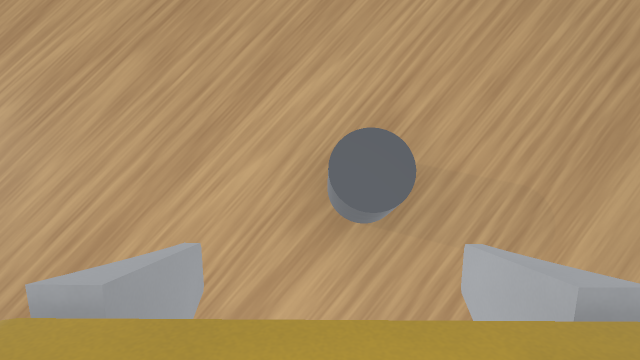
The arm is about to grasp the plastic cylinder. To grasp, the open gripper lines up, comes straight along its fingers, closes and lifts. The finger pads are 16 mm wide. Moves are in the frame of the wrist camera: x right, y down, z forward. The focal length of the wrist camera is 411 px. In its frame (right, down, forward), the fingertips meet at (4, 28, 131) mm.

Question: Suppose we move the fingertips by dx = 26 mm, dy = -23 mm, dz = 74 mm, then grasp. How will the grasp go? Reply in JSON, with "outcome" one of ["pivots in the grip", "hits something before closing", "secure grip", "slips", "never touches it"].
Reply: {"outcome": "secure grip"}

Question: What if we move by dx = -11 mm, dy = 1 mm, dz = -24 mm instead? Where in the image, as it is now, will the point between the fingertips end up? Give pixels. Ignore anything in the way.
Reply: (294, 289)

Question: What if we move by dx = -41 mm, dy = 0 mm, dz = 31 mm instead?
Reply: (225, 250)
